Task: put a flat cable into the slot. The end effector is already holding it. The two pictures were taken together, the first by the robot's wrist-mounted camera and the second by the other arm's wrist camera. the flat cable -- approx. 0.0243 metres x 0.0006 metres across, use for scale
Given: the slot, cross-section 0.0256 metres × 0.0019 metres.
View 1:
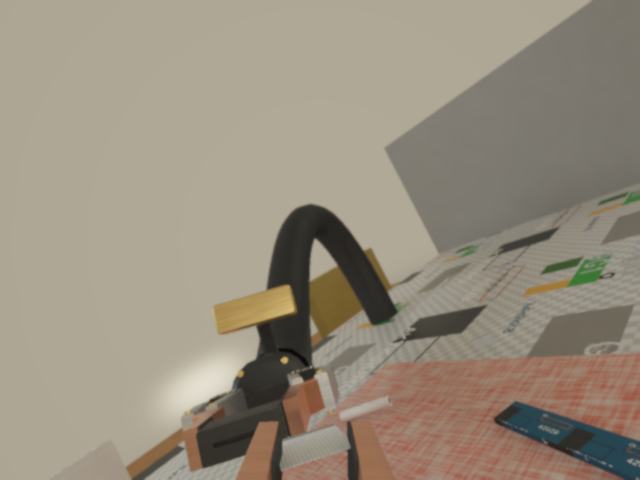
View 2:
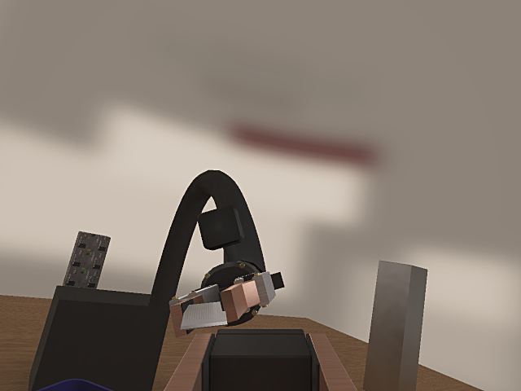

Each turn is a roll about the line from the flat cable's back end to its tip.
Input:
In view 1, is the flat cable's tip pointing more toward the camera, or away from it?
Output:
away
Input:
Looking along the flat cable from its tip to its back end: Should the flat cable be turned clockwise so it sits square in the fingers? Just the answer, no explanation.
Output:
no
